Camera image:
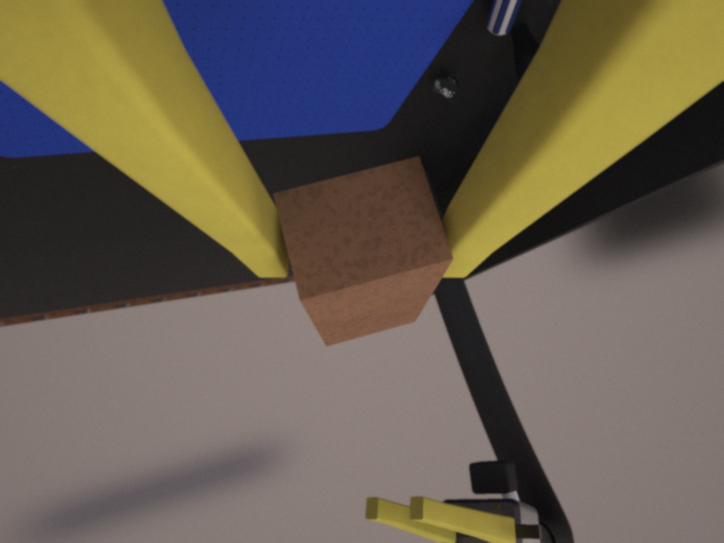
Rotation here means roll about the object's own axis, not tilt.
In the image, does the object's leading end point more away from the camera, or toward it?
away

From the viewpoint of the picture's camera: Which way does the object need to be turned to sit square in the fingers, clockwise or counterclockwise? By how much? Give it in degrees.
clockwise, 16°
